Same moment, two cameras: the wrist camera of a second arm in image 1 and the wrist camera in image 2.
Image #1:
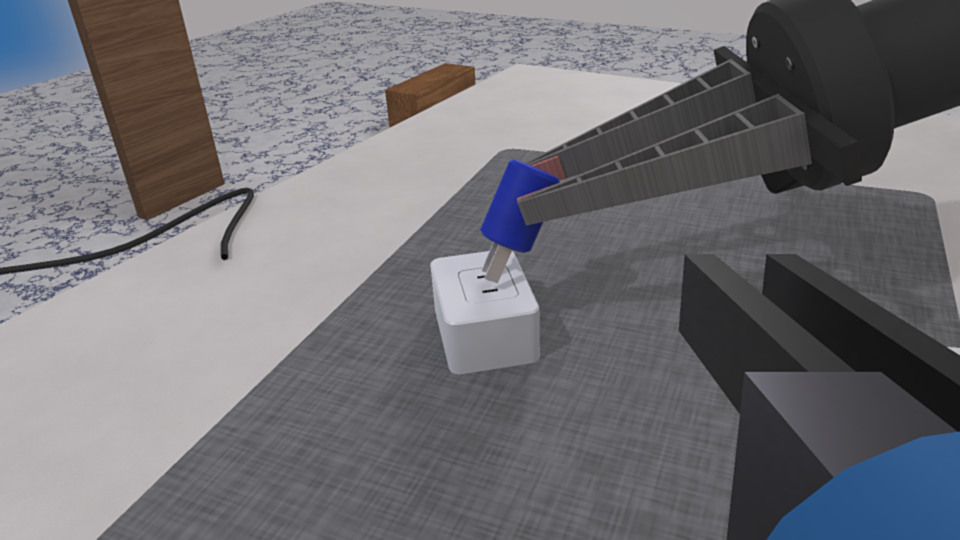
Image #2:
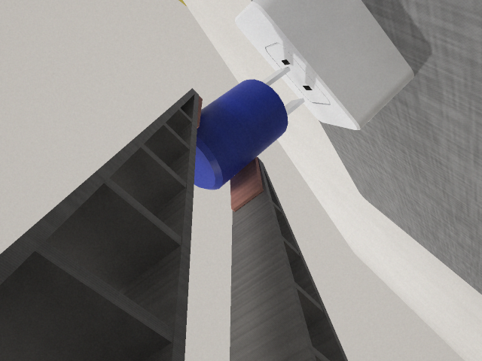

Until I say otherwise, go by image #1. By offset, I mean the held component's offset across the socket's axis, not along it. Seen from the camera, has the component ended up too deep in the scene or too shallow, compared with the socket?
Too shallow

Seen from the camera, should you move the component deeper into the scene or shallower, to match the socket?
Deeper

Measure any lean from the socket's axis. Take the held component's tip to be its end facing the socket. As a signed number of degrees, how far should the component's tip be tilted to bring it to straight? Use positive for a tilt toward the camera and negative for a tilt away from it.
-18°

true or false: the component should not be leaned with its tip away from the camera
false

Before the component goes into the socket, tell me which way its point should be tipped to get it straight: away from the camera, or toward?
Away

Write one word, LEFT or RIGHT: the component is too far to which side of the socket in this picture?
RIGHT

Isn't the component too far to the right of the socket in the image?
Yes

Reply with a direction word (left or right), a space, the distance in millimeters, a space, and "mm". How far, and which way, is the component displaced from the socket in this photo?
right 1 mm

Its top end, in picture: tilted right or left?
right
